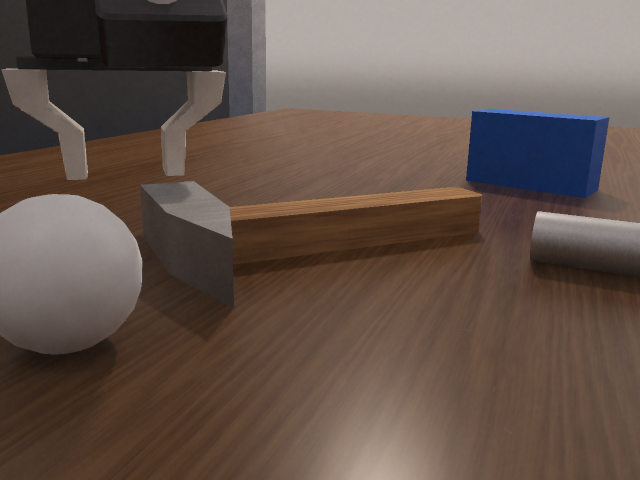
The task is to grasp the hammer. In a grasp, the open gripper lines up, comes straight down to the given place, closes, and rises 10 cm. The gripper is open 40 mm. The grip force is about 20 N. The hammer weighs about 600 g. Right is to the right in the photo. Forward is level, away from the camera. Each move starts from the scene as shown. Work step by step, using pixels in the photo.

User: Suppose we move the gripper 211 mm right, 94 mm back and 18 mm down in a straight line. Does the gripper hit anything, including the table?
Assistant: Path of the gripper's tip: [126, 173] to [578, 269]
Height above the table: 32 mm to 14 mm
After 42 mm, a finger hits the hammer at [150, 194].
Answer: Yes

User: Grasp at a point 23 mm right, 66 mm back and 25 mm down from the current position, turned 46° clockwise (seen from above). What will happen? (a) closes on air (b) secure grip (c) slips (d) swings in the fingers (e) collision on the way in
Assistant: Open fingertips: [104, 248] and [171, 263]
Their height above the table: 7 mm
Way in: a finger hits the hammer at [202, 213].
Answer: e
